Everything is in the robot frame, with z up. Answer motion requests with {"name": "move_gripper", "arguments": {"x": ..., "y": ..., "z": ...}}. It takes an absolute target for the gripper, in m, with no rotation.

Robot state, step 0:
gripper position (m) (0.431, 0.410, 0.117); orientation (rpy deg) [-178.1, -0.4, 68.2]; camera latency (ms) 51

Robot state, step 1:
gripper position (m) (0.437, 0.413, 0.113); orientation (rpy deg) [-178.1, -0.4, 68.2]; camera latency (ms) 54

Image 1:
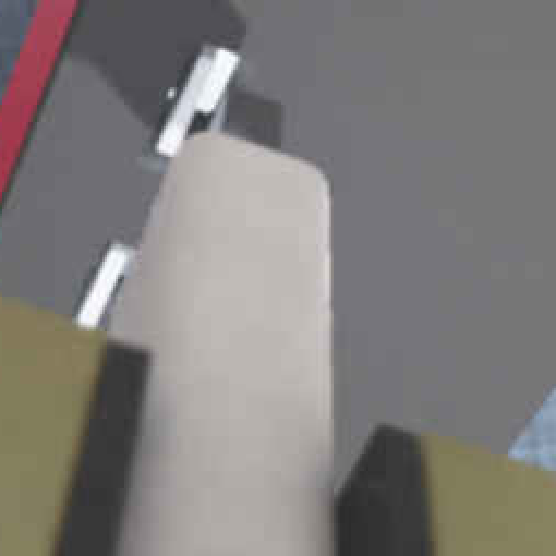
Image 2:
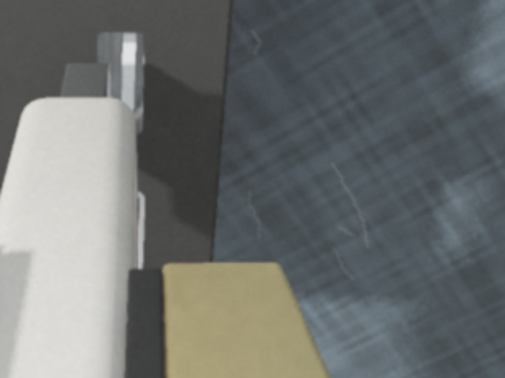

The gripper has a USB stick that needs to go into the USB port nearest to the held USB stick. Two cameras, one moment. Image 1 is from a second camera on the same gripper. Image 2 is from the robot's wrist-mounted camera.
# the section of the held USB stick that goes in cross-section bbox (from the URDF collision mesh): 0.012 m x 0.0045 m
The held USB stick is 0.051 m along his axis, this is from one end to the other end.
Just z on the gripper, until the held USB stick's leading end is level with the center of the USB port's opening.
{"name": "move_gripper", "arguments": {"x": 0.437, "y": 0.413, "z": 0.108}}
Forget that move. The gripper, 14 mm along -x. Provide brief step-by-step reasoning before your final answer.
Now at (0.437, 0.413, 0.113)
Move by (-0.014, 0.000, 0.000)
x: 0.437 - 0.014 = 0.423
y: 0.413 + 0.000 = 0.413
z: 0.113 + 0.000 = 0.113
Final answer: {"name": "move_gripper", "arguments": {"x": 0.423, "y": 0.413, "z": 0.113}}
